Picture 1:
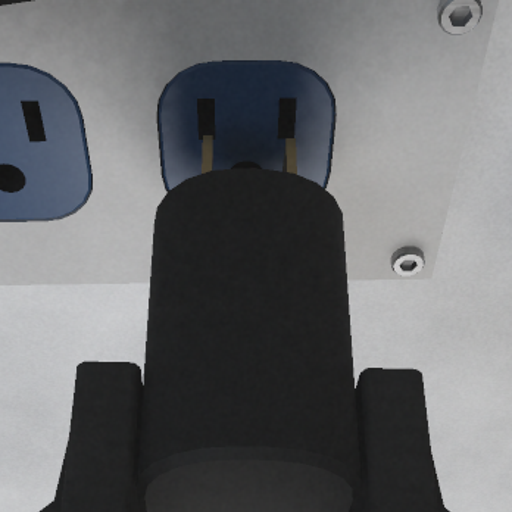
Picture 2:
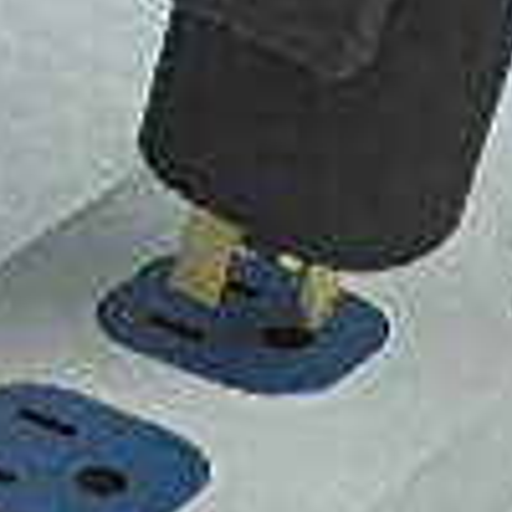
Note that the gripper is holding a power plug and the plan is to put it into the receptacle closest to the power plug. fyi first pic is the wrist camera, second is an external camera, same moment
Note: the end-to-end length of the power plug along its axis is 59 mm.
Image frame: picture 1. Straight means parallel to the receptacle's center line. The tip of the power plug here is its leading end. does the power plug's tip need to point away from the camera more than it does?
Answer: yes
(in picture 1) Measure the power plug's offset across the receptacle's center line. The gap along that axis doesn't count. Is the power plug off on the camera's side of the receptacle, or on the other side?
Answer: the other side
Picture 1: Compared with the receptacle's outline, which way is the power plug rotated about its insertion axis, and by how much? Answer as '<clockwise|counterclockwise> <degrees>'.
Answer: clockwise 2
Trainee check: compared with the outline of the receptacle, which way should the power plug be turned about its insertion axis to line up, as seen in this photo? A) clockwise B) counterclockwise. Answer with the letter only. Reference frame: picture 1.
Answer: B
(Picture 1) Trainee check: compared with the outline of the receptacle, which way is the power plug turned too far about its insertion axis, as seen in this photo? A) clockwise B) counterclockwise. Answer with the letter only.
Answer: A
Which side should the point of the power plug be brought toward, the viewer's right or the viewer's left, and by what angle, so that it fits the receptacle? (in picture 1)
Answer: The viewer's left, 2°
